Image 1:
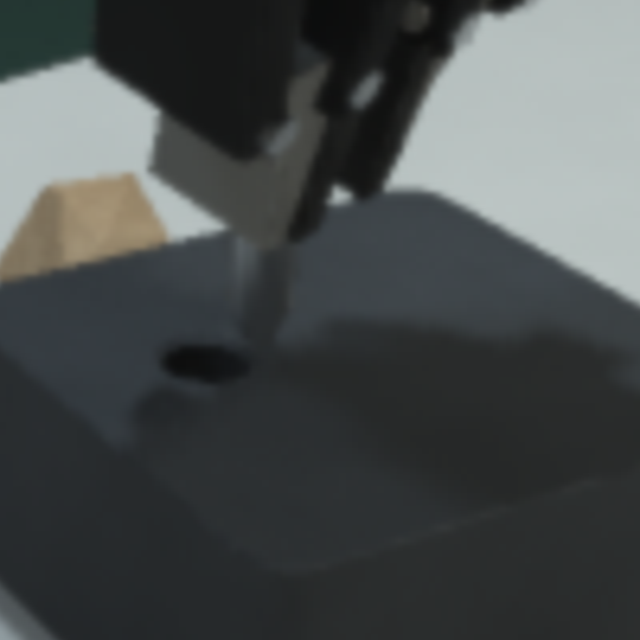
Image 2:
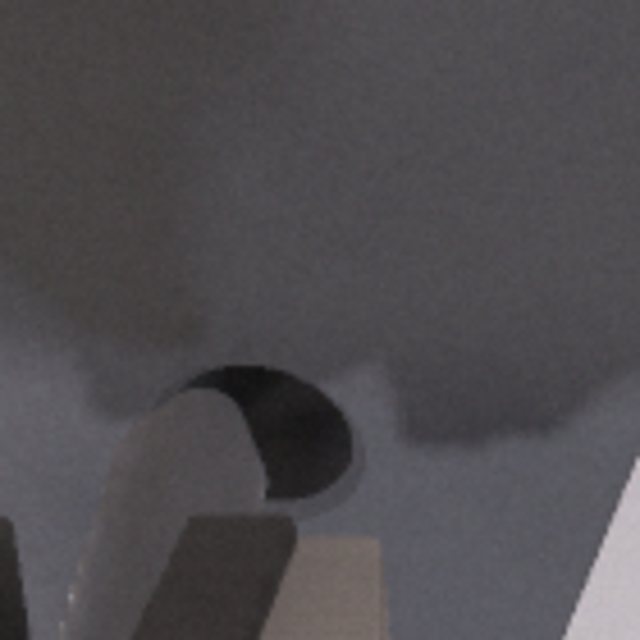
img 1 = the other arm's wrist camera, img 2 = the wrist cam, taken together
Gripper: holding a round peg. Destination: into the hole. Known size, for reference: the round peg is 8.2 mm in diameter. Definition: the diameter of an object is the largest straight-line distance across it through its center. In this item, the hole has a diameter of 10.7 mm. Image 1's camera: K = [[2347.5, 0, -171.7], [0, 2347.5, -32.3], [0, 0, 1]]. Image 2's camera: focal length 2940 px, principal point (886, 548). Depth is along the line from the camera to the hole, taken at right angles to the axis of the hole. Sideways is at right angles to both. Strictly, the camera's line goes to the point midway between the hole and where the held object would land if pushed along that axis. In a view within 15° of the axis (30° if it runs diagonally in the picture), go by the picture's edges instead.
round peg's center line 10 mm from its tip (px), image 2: (172, 537)
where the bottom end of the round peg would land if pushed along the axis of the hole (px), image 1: (255, 374)
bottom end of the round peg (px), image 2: (205, 417)
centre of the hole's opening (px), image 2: (258, 445)
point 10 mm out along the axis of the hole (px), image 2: (222, 566)
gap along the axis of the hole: 5.3 mm
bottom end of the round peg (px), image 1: (257, 334)

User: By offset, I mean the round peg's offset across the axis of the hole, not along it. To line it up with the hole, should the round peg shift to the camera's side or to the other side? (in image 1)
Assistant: the other side

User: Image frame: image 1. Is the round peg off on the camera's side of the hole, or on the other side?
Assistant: the camera's side
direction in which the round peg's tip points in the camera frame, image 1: [0.01, 0.92, 0.39]
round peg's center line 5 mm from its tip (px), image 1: (259, 298)
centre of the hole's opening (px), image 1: (204, 358)
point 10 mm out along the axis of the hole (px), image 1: (207, 284)
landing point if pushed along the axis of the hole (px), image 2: (225, 354)

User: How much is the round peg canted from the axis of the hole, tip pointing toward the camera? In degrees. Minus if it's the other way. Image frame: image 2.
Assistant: -4

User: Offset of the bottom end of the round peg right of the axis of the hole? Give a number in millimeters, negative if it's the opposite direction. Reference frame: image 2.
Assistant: -3.2
